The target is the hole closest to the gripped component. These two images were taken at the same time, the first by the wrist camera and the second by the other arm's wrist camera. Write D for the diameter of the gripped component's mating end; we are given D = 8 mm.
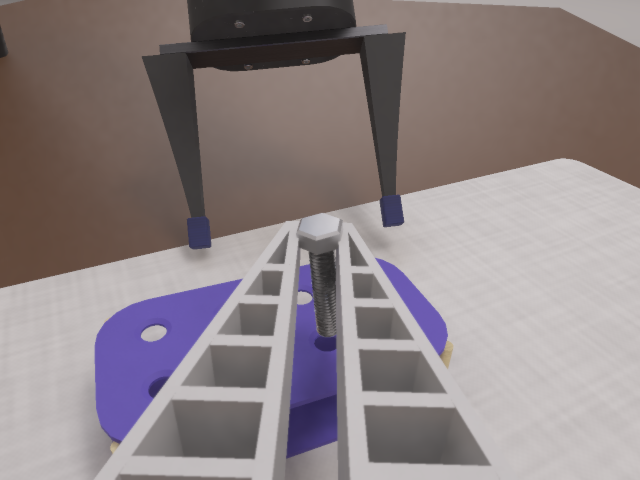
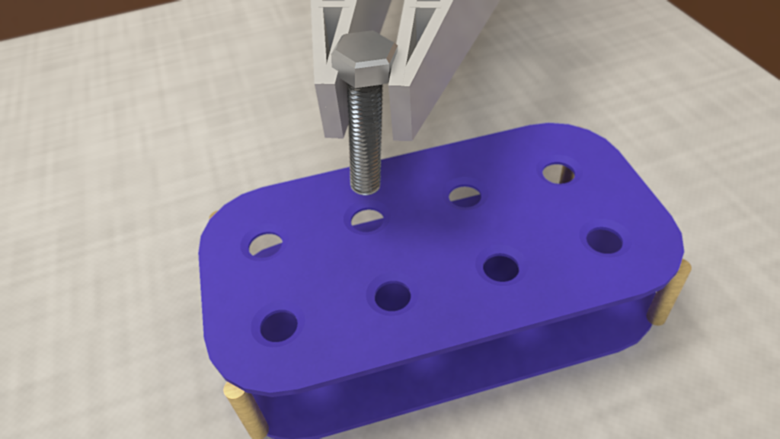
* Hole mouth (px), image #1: [326, 340]
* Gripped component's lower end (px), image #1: [328, 329]
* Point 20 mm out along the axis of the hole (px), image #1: [329, 295]
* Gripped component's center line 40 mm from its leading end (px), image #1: [319, 227]
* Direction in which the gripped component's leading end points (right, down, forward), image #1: [0.07, 0.83, 0.55]
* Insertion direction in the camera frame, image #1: [-0.03, 0.83, 0.55]
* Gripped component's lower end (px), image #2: [365, 185]
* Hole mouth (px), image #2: [366, 216]
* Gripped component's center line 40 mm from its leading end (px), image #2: [364, 50]
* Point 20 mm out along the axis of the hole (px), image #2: [359, 161]
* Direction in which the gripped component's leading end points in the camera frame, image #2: [-0.03, 0.66, 0.75]
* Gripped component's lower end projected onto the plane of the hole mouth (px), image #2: [368, 207]
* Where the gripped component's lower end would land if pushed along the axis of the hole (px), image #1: [327, 347]
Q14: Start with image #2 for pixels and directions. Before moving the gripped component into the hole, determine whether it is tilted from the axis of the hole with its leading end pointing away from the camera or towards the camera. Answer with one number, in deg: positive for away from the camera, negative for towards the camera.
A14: 1
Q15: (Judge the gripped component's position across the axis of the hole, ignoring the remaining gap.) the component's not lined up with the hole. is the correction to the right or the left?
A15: to the left
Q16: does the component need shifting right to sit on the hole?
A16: no
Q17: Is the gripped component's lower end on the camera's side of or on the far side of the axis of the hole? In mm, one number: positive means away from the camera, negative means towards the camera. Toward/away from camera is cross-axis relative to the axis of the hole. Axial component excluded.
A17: 3.5
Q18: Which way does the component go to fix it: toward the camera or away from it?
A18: Toward the camera, 3.5 mm.
